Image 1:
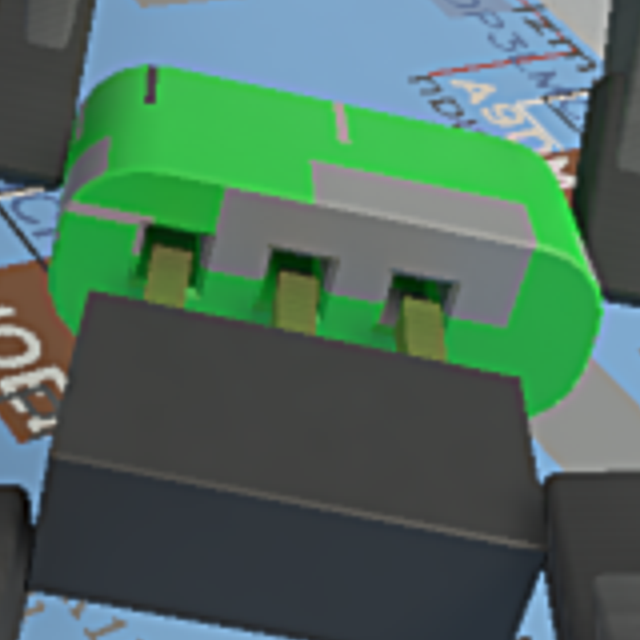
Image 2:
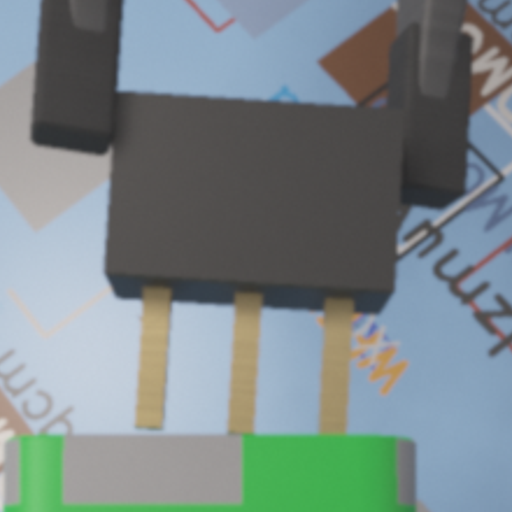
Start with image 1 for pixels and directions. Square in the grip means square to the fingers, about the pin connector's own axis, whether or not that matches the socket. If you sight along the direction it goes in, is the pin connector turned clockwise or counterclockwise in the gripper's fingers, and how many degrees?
Clockwise, 15 degrees

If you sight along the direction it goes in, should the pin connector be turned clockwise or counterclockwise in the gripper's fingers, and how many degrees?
Counterclockwise, 15 degrees

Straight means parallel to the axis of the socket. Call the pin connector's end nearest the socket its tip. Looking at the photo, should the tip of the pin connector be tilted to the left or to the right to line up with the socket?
To the left.
